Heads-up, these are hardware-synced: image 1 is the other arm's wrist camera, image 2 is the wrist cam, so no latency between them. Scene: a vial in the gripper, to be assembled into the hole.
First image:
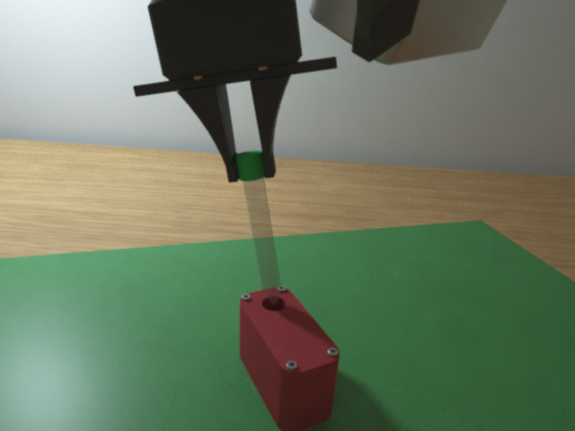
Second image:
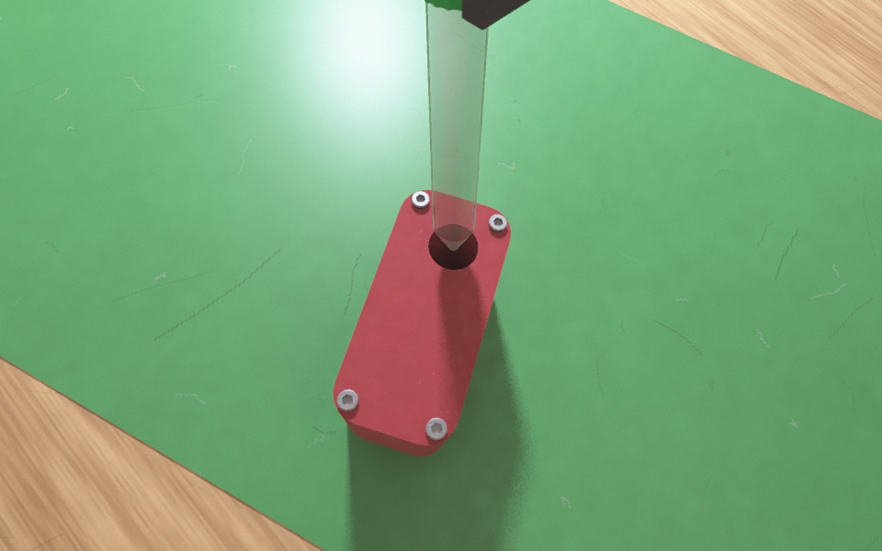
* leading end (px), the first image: (274, 303)
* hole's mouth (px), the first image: (273, 303)
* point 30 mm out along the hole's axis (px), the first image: (275, 264)
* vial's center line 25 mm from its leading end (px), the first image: (268, 269)
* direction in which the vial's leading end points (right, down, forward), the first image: [0.14, 0.93, 0.34]
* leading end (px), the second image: (453, 246)
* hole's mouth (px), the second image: (453, 246)
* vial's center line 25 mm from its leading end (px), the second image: (454, 195)
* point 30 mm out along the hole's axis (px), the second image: (462, 201)
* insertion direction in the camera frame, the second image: [-0.07, 0.36, 0.93]
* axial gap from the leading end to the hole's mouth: 0.5 mm
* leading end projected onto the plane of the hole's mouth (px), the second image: (453, 247)
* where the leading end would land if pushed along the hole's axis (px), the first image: (274, 303)
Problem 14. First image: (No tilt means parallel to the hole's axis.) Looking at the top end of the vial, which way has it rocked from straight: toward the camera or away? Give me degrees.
Away from the camera, 5°
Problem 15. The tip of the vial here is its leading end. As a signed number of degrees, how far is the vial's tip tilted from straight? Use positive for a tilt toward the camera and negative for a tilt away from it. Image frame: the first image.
+5°
